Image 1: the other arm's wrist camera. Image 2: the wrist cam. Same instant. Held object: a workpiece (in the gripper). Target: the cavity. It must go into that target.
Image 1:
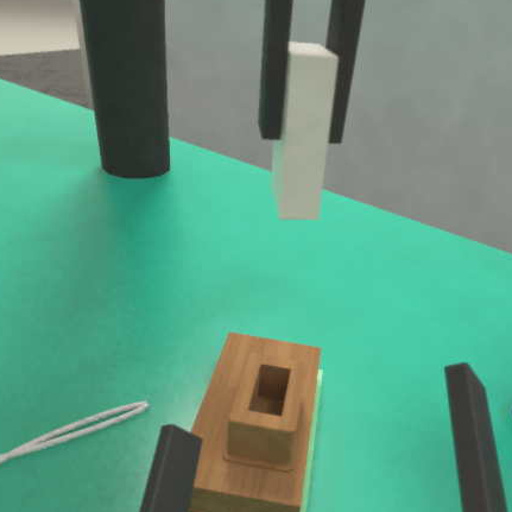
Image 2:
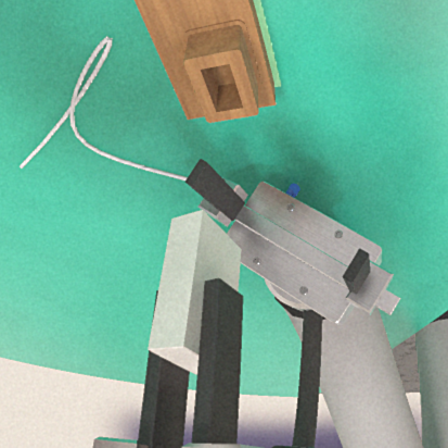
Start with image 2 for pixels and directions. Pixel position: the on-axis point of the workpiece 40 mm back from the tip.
(192, 355)
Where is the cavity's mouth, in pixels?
(222, 89)
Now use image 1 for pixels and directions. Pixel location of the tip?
(293, 203)
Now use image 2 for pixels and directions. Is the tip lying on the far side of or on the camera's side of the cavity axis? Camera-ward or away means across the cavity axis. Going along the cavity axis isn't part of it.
camera's side
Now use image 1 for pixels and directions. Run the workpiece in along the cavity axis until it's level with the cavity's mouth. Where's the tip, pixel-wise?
(272, 380)
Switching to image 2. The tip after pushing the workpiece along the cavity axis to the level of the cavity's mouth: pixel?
(219, 81)
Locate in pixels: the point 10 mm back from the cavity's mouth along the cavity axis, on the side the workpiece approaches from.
(221, 104)
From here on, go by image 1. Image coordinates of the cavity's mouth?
(270, 388)
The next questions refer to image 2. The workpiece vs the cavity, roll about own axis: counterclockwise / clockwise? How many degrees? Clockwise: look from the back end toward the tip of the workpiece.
counterclockwise, 16 degrees
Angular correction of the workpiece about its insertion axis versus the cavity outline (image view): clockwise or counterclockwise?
clockwise
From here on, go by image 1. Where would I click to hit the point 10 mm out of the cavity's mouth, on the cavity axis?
(272, 370)
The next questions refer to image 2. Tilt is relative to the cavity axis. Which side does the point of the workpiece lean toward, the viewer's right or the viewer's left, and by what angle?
The viewer's right, 2°
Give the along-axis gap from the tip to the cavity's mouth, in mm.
77.0 mm
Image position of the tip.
(207, 233)
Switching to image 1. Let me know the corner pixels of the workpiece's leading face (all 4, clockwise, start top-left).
(270, 188), (304, 189), (318, 220), (279, 219)
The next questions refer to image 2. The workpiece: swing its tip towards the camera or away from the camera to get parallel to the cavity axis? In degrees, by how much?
towards, 1 degree
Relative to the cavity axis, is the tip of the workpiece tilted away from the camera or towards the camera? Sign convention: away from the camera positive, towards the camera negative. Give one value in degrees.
1
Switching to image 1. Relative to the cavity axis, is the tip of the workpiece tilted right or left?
right
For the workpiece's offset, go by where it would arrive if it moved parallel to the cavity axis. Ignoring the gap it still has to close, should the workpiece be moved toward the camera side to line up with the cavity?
Yes
